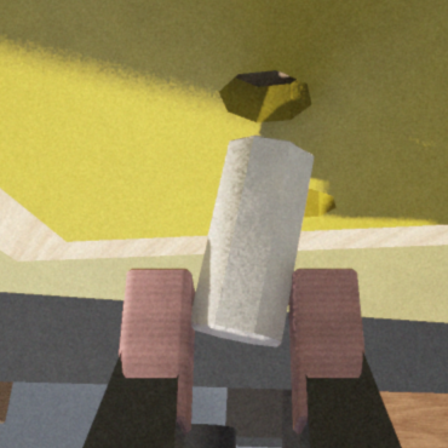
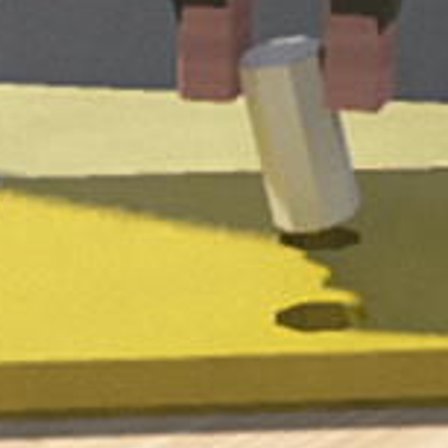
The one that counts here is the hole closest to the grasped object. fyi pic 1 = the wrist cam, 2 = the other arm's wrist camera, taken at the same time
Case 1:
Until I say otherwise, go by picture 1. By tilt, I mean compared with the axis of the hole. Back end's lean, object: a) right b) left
b
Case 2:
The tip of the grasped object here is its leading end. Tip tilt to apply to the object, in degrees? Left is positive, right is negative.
+9°
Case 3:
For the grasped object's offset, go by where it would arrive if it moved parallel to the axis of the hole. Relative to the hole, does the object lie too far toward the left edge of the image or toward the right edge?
It lies too far toward the right edge.
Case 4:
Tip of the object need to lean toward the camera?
No
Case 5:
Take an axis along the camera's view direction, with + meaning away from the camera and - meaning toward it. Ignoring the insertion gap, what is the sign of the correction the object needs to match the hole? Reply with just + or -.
-
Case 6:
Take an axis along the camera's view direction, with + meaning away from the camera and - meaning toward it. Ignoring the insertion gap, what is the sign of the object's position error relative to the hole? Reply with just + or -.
+
